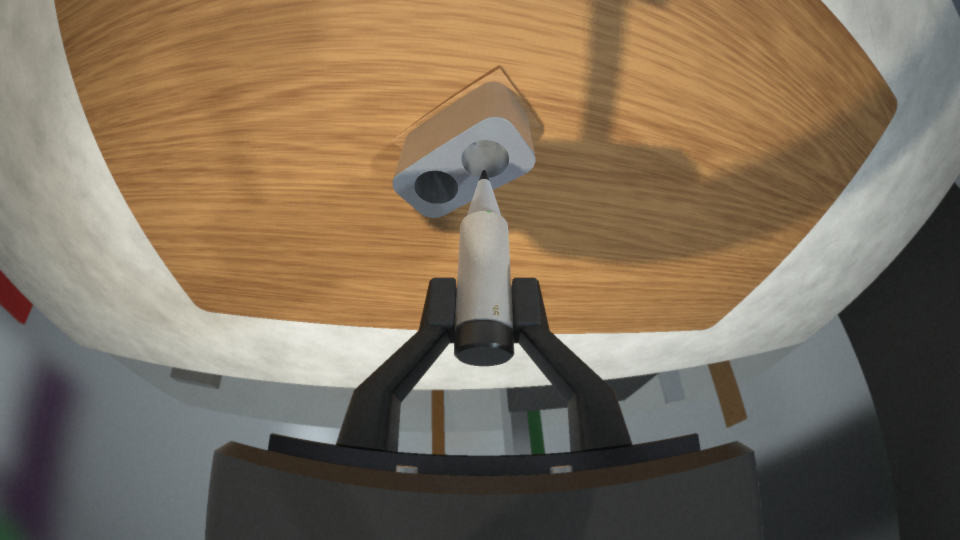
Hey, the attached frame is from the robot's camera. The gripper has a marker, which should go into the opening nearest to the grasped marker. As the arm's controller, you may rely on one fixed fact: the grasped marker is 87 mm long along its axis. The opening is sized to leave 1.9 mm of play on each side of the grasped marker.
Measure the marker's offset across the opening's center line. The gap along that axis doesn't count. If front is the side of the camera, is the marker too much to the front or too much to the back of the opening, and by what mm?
Too much to the back, 1 mm.
